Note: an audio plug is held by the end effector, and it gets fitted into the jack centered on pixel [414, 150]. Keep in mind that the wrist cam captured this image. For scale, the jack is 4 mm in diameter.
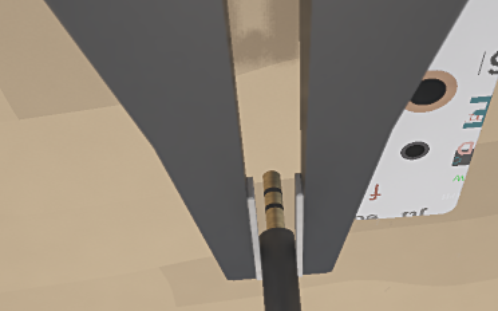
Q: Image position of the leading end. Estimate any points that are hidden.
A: [271, 174]

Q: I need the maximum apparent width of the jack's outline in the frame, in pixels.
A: 20

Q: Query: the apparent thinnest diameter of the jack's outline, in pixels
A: 12

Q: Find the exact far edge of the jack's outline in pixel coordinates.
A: [414, 156]

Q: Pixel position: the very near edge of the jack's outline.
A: [415, 144]

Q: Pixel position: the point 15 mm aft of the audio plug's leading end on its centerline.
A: [277, 241]

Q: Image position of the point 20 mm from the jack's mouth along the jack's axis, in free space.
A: [429, 236]

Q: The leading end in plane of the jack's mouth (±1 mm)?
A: No

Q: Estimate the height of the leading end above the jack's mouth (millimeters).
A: 5.2

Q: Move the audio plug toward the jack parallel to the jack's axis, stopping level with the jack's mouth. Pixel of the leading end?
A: [269, 151]

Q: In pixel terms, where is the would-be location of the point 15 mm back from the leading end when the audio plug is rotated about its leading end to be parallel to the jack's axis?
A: [276, 241]

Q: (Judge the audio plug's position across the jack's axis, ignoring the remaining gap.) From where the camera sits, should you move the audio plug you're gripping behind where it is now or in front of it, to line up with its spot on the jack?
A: Behind

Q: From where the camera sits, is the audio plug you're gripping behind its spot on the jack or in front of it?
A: In front

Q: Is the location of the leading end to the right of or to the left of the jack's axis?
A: Left

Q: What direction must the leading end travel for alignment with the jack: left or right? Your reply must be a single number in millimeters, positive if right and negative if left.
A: 28.6

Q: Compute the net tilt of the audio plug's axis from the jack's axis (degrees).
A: 1
